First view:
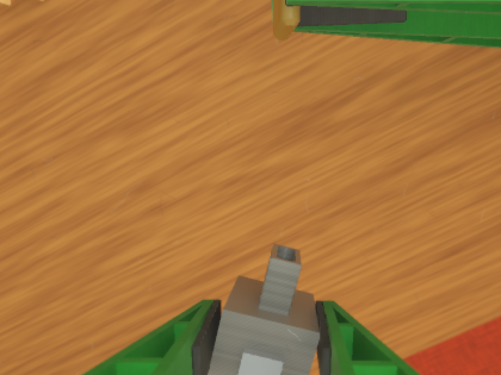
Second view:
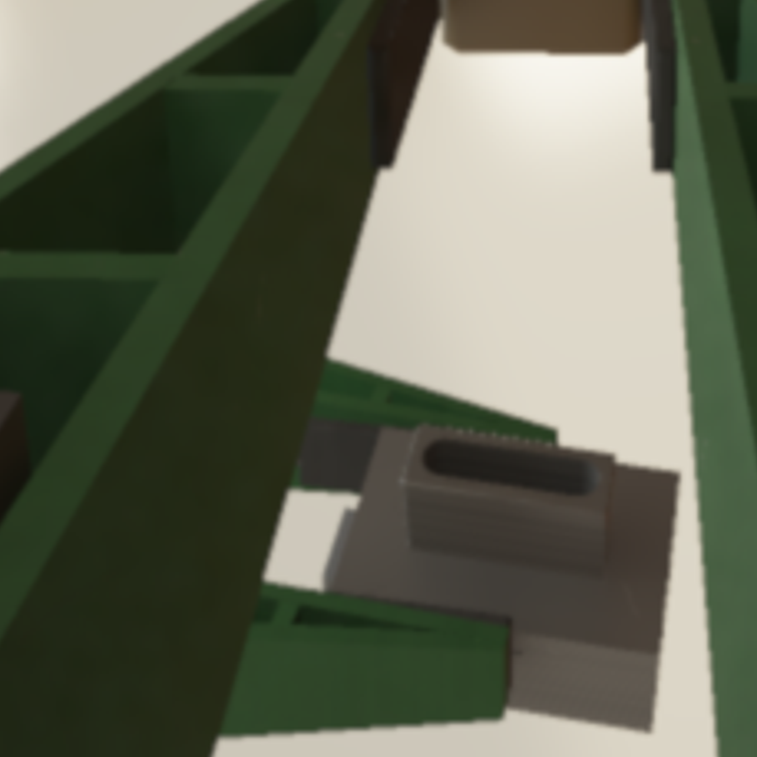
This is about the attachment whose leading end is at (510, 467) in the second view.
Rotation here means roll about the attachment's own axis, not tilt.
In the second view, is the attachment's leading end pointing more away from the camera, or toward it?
Toward
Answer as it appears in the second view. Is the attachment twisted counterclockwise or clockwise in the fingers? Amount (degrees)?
0 deg
